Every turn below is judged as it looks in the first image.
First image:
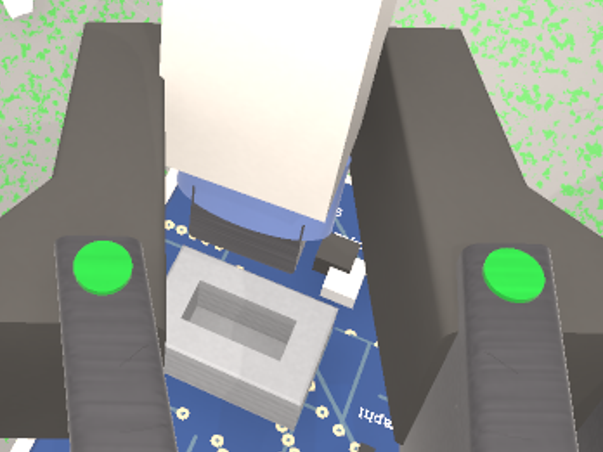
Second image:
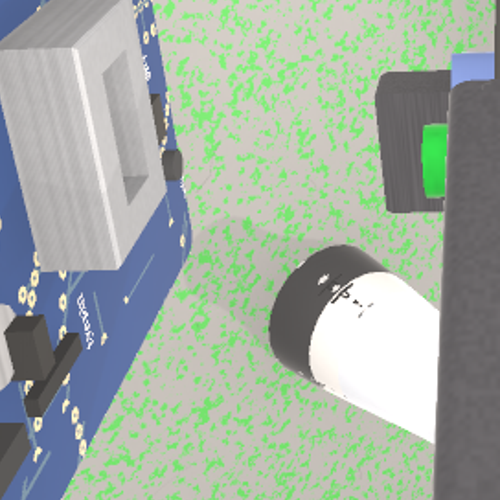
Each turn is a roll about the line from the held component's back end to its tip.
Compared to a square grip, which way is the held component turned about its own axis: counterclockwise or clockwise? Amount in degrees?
23 degrees clockwise
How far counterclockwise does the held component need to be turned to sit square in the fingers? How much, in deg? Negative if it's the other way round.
23
